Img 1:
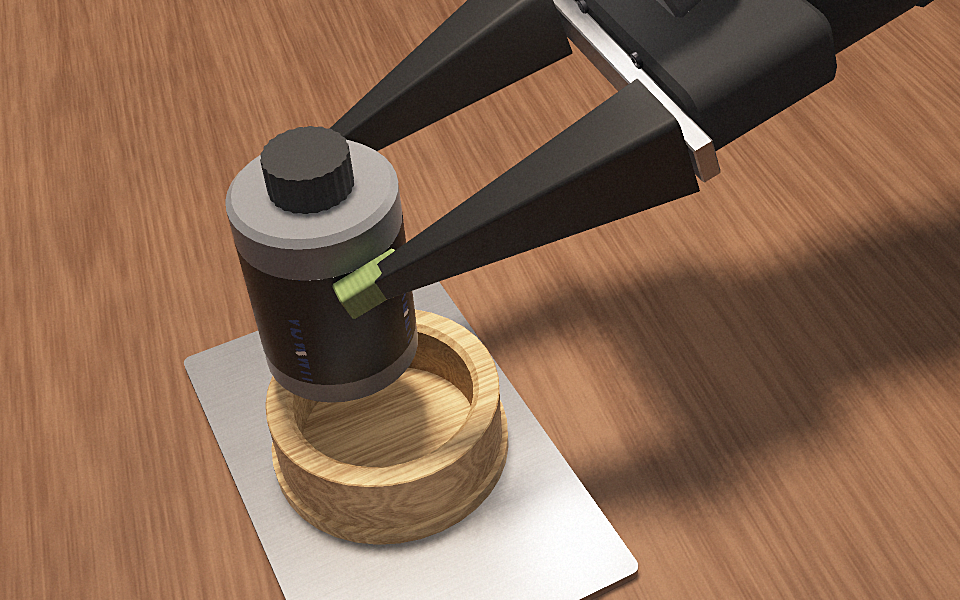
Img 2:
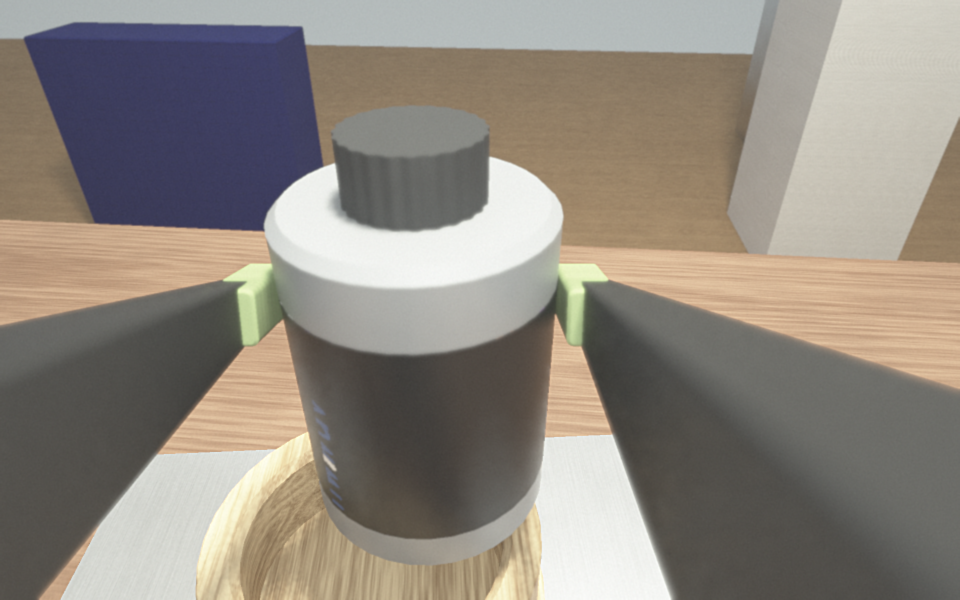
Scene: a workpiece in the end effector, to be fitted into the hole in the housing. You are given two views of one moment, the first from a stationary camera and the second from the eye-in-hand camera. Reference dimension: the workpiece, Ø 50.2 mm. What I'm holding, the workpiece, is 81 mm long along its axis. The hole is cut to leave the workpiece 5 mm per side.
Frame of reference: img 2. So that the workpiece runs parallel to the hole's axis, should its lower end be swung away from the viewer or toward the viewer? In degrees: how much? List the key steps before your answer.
If it were straight, the workpiece would be seen about 41° from end-on
It's seen about 41° from end-on
Its top leans 41 - 41 = 0°
Answer: 0°

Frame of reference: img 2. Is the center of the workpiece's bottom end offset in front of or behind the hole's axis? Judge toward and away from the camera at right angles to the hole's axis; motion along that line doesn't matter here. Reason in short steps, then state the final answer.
Img 2: lower end at (432, 471), hole at (374, 530)
Img 1: lower end at (343, 348), hole at (382, 390)
Let g be the gap along the axis, d the offset away from img 2's camera, and s the offset to the right in img 2
s ≈ 14.8 mm
In img 2 it looks 9.6 mm out along the axis: 0.6 g + 0.8 d - 0.06 s = 9.6
In img 1 it looks 15.9 mm out along the axis: 0.66 g - 0.3 d + 0.69 s = 15.9
Solving: g = 10.9 mm, d = 5.0 mm
Answer: behind

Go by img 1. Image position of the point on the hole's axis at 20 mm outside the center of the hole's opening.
(375, 349)

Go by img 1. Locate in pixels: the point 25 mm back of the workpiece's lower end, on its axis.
(332, 294)

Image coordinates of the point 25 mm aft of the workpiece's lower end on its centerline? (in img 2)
(427, 391)

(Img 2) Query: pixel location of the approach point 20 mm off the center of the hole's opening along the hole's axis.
(365, 471)

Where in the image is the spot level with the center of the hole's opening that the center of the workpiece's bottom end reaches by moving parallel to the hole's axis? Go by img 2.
(434, 502)

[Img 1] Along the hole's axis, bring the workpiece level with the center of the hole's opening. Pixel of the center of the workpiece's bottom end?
(347, 370)

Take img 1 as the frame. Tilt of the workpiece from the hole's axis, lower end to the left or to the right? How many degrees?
0°

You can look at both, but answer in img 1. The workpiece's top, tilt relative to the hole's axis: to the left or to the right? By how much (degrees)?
0°
